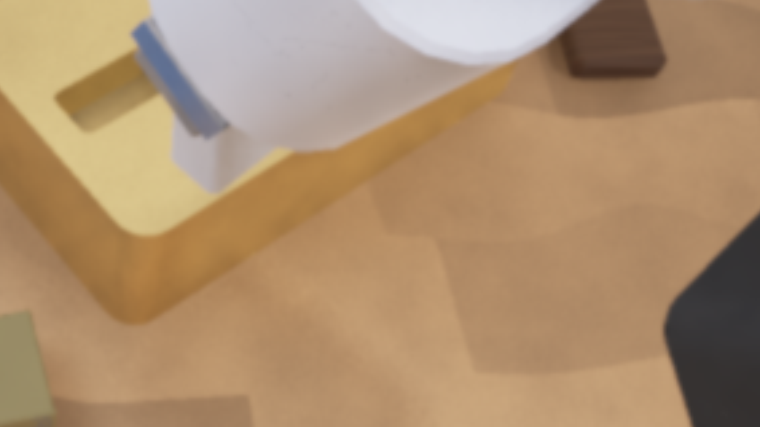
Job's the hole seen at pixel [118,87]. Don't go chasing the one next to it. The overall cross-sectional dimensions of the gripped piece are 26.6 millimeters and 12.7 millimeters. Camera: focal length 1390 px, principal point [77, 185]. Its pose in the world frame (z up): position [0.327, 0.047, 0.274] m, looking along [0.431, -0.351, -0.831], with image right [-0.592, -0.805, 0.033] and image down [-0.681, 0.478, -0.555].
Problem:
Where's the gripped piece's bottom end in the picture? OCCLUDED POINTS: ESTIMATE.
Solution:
[239, 140]
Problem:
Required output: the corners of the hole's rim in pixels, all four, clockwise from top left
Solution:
[50, 96], [149, 40], [187, 78], [86, 137]
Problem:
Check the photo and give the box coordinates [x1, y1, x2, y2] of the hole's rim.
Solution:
[50, 40, 187, 137]
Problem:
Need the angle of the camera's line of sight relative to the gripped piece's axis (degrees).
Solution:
35
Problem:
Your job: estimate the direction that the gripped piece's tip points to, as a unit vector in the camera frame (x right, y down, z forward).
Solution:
[0.02, 0.54, 0.84]
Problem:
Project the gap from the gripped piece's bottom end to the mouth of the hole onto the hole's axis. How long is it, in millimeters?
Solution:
20 mm
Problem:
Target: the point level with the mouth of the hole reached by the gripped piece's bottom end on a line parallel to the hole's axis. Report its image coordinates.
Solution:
[226, 199]
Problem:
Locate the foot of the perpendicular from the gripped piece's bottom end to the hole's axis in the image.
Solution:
[124, 25]
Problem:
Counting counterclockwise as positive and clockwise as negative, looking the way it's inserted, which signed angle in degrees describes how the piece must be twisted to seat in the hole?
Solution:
-5°
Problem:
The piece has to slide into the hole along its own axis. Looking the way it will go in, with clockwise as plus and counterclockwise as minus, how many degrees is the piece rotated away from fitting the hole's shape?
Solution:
-5°
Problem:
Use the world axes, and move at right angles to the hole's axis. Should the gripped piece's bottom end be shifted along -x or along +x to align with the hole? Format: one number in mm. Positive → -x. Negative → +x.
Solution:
-35
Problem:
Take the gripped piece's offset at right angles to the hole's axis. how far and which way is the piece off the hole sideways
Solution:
26 mm right
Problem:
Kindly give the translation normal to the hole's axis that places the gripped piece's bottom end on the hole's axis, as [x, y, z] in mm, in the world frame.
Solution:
[35.4, 0.6, 0.0]
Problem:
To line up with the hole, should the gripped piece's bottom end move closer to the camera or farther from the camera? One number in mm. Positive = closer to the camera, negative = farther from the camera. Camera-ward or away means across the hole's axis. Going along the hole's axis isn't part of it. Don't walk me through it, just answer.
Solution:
-24
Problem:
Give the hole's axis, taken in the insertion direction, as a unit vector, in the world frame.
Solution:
[0.00, 0.00, -1.00]
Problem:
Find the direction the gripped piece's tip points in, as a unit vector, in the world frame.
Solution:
[-0.02, -0.05, -1.00]
